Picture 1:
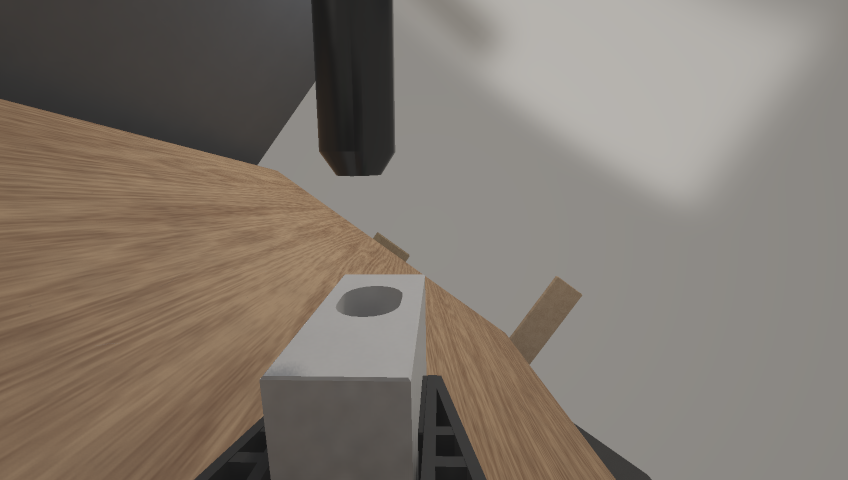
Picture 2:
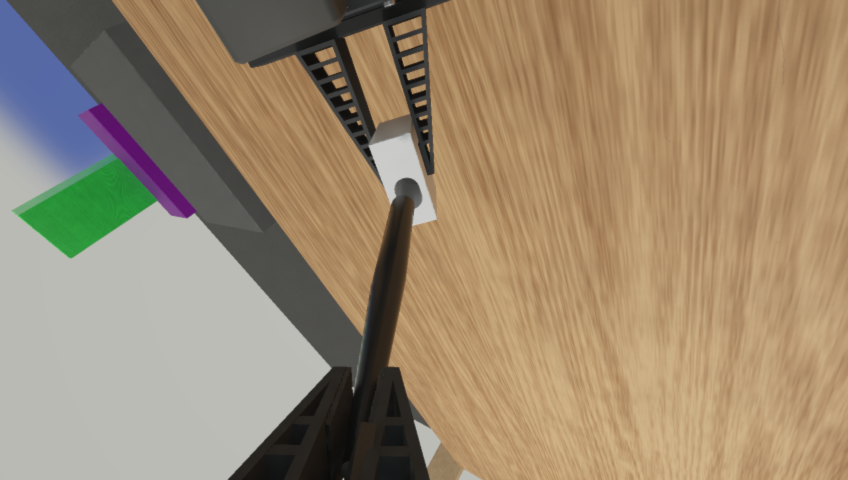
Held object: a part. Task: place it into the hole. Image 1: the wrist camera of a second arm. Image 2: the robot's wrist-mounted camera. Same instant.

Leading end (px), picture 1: x=359, y=175
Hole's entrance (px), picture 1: x=370, y=299
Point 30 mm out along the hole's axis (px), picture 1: x=363, y=148
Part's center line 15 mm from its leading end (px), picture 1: x=356, y=85
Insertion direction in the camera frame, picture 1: [0.01, 0.98, 0.21]
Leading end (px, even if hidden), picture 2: x=402, y=206
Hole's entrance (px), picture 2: x=408, y=193
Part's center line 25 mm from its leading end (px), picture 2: x=397, y=234
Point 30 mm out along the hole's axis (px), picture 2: x=405, y=221
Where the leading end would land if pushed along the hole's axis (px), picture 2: x=405, y=185
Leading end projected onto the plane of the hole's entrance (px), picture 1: x=365, y=308
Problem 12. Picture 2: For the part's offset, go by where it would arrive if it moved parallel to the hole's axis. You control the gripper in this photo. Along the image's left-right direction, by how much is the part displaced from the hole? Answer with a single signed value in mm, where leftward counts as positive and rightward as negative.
+2 mm
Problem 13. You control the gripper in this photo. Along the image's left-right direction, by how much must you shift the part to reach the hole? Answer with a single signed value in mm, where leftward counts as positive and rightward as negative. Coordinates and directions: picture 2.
-2 mm
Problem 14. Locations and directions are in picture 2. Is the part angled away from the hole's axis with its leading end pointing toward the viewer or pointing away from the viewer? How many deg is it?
0°
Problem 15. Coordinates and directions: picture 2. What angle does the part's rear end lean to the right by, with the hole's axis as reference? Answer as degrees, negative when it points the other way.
-1
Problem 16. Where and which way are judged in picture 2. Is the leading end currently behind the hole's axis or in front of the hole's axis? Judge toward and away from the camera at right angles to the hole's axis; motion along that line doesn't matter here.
In front
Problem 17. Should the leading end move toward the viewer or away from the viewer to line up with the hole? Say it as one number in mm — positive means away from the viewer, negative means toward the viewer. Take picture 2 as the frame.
4
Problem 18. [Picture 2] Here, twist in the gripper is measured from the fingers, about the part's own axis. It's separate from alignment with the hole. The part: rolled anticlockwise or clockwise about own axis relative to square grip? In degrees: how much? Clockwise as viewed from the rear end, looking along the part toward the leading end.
16° clockwise
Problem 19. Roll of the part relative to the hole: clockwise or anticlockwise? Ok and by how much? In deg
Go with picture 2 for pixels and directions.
32° clockwise
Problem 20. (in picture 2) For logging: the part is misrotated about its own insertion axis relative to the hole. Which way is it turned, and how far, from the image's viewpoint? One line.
clockwise 32 degrees
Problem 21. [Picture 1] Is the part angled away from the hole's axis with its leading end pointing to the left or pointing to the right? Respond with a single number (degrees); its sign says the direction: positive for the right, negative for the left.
-1
